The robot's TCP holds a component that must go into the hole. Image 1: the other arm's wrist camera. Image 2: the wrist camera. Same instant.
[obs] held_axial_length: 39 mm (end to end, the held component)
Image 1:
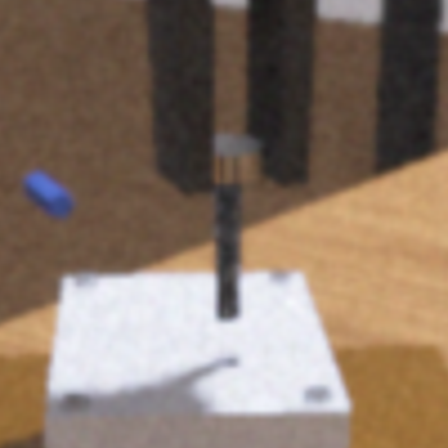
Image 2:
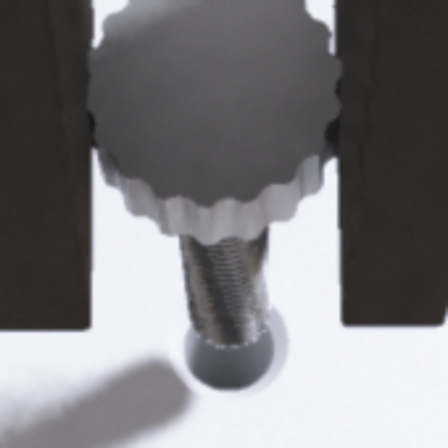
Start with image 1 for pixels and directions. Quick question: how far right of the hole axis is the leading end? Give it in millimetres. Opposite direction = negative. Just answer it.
0.6

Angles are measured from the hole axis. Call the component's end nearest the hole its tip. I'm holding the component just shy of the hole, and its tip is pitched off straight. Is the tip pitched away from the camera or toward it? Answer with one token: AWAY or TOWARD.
AWAY

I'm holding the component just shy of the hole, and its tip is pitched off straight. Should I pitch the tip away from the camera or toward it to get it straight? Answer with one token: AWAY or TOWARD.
TOWARD

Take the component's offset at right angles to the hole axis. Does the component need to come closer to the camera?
No.

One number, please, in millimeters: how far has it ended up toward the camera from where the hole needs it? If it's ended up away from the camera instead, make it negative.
+1.3 mm

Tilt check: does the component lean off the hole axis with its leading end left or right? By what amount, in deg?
0°
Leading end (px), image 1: [227, 317]
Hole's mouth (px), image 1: [224, 359]
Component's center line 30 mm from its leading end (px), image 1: [227, 184]
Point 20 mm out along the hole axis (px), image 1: [225, 272]
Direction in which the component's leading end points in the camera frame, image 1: [-0.02, 0.93, 0.35]
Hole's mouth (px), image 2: [228, 343]
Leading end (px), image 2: [230, 309]
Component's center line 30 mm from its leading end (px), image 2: [217, 144]
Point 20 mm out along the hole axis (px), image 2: [229, 232]
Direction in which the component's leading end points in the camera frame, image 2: [0.05, 0.19, 0.98]
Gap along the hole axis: 10.1 mm
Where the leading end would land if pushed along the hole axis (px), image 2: [229, 361]
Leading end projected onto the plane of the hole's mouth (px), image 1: [227, 361]
